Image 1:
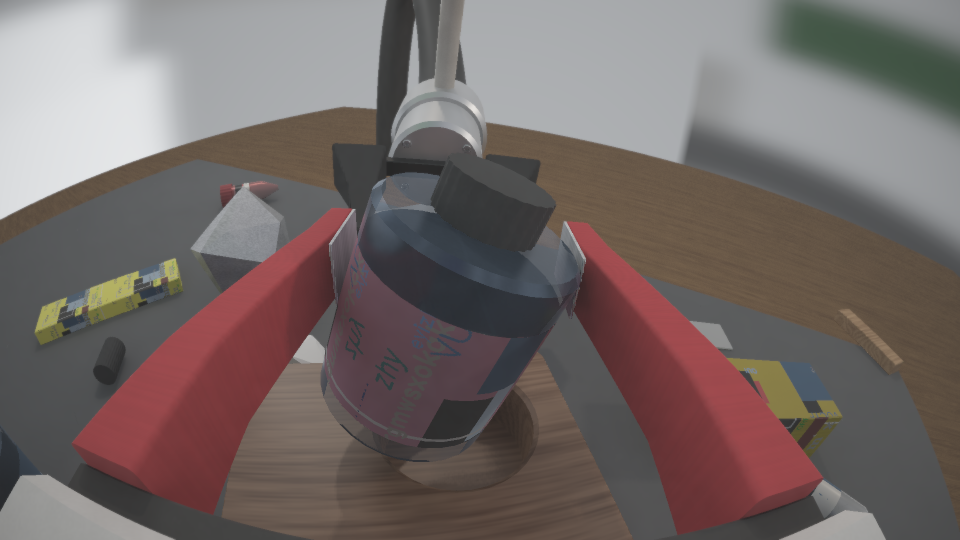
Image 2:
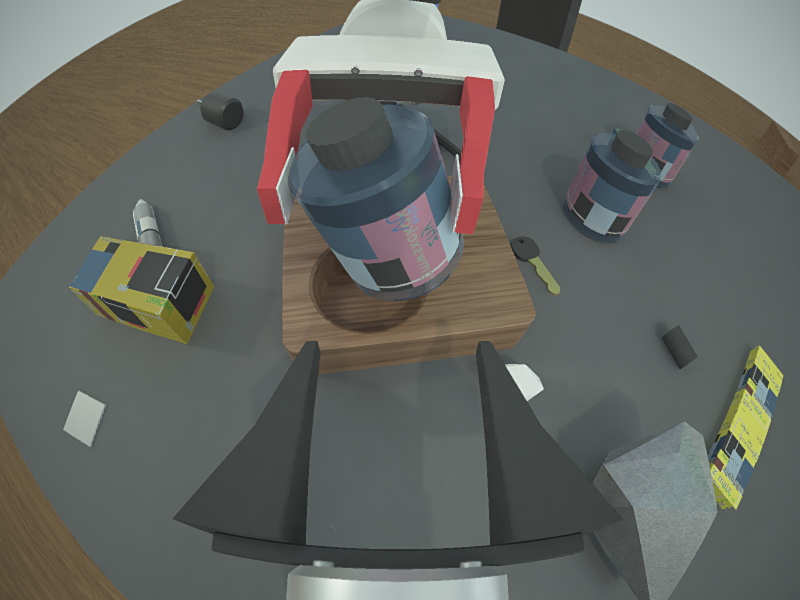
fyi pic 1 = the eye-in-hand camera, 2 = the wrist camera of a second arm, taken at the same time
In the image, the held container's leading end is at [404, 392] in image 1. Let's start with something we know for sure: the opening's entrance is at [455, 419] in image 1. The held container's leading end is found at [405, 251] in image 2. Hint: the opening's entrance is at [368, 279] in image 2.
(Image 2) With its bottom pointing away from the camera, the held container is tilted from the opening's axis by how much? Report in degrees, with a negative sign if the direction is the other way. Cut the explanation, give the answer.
+1
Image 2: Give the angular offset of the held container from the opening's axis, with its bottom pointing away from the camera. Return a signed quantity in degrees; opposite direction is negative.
+1
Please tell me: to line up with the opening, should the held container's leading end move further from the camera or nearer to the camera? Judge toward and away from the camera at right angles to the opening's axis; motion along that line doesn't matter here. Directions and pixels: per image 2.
nearer
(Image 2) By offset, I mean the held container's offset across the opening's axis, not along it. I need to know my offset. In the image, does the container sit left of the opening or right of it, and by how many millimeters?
Right of it, 18.3 mm
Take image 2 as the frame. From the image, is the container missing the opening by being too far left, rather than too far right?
No
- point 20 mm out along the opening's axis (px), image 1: [458, 384]
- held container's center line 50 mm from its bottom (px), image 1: [458, 273]
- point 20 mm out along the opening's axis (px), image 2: [367, 256]
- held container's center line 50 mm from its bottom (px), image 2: [370, 177]
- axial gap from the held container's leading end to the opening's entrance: 19.3 mm
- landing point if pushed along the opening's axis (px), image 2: [403, 274]
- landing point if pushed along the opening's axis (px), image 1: [406, 426]
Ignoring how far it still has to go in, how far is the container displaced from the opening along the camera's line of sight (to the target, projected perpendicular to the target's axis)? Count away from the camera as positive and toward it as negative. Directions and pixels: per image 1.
-3.3 mm
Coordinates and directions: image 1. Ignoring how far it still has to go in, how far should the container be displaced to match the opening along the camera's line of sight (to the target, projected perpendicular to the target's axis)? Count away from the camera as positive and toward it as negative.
+3.3 mm
